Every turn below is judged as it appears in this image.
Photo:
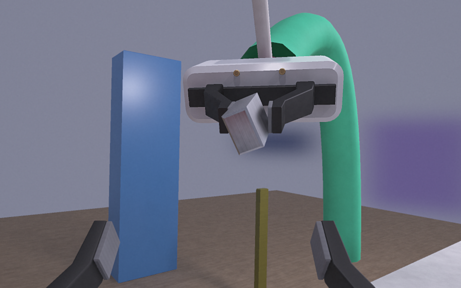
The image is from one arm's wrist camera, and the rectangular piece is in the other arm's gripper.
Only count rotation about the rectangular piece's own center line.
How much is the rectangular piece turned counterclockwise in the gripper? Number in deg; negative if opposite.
22
